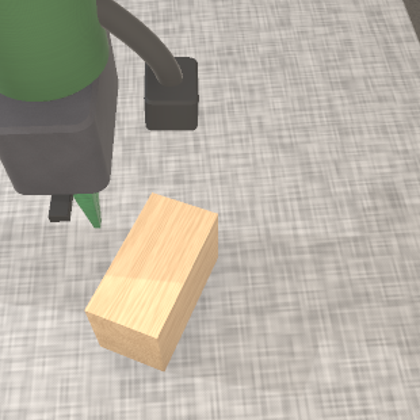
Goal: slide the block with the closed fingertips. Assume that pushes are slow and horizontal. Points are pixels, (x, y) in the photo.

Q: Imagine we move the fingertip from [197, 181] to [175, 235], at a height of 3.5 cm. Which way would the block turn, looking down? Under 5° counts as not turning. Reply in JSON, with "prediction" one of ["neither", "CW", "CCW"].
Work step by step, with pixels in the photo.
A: In the photo, it goes mostly down.
The center of mass is at [158, 281].
The push's line passes through the center of mass.
Pushing down, through the center of mass, slides it with almost no turn.
Answer: {"prediction": "neither"}
